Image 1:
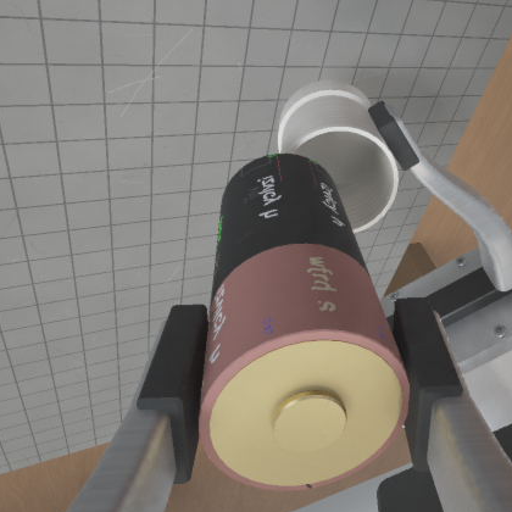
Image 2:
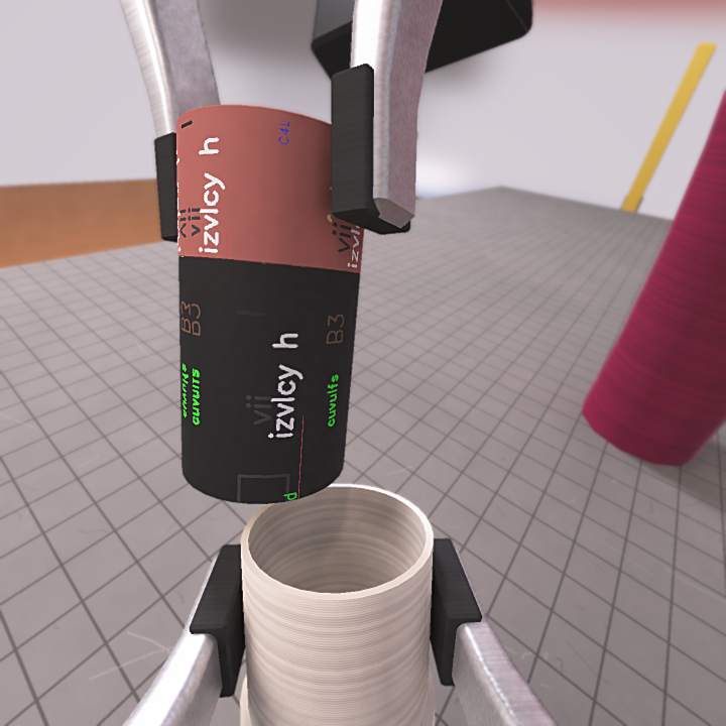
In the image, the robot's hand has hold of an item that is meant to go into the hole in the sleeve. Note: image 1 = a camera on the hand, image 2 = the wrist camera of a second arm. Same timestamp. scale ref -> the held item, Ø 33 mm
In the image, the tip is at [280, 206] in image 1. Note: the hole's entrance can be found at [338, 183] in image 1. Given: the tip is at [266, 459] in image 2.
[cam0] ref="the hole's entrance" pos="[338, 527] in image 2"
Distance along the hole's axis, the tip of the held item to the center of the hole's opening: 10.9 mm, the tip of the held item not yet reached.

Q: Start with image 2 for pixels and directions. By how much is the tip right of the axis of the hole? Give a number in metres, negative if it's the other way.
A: -0.014
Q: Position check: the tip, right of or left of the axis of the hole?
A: left
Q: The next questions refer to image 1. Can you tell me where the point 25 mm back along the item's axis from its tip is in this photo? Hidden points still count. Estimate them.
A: [288, 264]
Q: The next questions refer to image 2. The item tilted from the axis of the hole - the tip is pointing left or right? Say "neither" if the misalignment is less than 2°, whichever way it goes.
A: left
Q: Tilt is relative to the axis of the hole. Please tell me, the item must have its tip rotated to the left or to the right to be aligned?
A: To the right.
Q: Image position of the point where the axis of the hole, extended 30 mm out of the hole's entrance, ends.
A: [337, 378]
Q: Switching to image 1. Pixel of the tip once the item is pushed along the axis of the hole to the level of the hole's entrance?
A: [282, 187]
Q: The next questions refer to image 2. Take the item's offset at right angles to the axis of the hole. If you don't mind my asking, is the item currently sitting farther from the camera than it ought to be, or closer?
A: farther
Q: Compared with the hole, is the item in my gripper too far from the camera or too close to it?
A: It's too far from the camera.
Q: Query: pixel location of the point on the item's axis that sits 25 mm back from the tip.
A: [271, 344]
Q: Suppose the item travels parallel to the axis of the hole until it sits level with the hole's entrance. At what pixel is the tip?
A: [268, 507]
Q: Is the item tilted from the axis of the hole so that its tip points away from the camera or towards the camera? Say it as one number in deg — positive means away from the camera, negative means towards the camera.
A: 5
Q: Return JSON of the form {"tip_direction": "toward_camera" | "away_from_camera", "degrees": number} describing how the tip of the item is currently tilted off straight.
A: {"tip_direction": "away_from_camera", "degrees": 5}
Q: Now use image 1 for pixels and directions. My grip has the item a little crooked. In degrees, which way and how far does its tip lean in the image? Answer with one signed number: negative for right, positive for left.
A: 6°
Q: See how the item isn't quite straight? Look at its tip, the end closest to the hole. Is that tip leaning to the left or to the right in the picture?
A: Left
